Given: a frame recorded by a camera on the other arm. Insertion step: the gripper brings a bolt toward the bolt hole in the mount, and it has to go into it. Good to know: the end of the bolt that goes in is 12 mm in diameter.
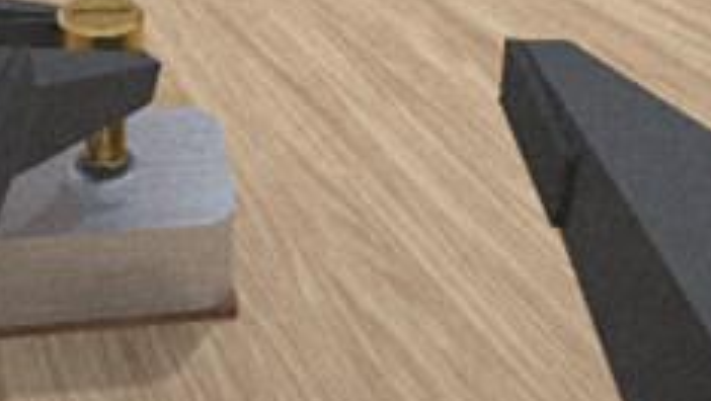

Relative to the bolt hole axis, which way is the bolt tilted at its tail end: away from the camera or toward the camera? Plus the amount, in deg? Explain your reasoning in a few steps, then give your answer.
Tip at (106, 156)
30 mm back along its center line: (103, 67)
If it were straight, that would be at (102, 67)
The difference has a component of 0.2 px toward the camera
At about 1.93 px/mm, that's 0.2 / 1.93 = 0.1 mm
Its tail end leans asin(0.1 / 30) = 0° that way
Answer: 0°
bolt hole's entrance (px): (105, 161)
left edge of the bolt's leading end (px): (85, 157)
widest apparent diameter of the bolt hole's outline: 45 px
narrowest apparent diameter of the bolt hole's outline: 27 px
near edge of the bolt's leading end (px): (106, 168)
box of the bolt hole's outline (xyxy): [83, 148, 127, 175]
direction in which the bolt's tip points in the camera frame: [-0.06, 0.84, 0.53]
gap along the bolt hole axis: 0.4 mm
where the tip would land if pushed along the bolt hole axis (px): (106, 157)
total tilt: 0°
